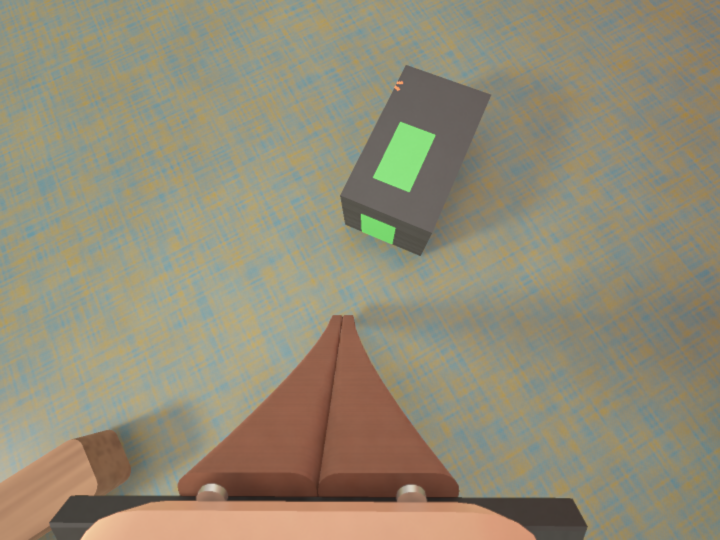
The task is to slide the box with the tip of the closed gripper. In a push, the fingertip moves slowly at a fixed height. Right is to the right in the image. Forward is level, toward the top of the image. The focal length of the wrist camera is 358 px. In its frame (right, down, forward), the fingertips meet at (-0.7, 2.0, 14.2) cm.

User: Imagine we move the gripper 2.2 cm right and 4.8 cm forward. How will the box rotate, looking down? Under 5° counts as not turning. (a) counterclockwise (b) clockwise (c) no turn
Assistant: c

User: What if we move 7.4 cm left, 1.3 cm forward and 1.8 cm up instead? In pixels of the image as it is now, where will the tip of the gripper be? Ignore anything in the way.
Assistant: (134, 281)
